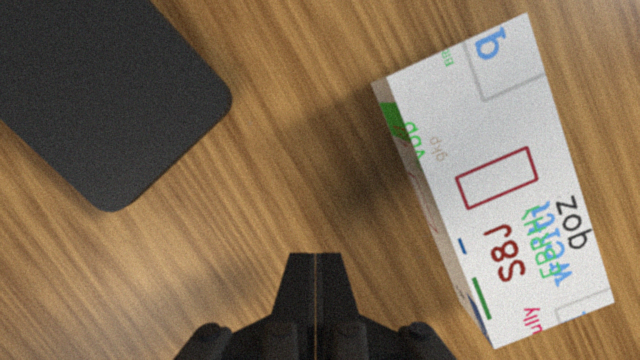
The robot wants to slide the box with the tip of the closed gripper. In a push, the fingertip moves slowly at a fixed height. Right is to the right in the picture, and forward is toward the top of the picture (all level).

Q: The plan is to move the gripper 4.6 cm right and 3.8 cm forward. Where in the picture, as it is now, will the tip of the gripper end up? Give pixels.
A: (459, 160)

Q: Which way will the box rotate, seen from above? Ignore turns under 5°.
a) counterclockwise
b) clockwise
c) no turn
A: b

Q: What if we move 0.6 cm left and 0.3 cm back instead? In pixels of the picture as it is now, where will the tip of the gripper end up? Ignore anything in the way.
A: (296, 281)
